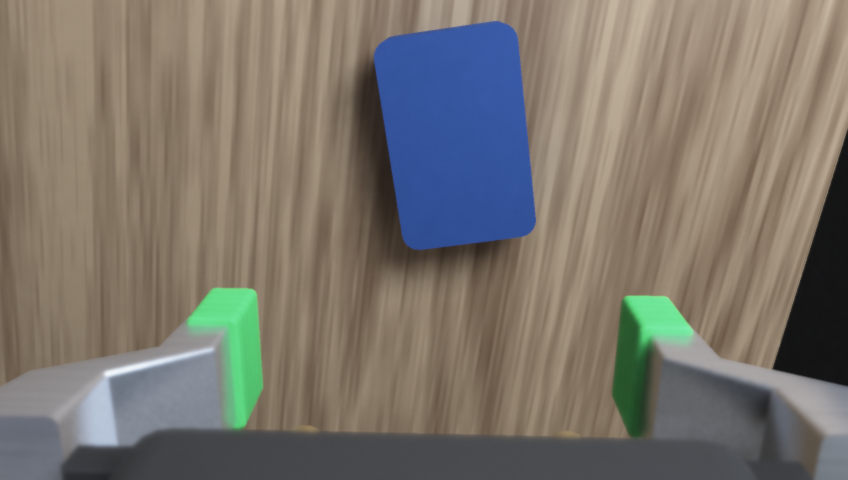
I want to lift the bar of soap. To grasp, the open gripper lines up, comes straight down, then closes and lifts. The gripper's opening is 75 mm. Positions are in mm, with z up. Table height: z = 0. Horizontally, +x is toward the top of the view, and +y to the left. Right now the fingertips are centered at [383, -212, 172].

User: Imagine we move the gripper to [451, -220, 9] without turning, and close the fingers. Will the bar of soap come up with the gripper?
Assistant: No.
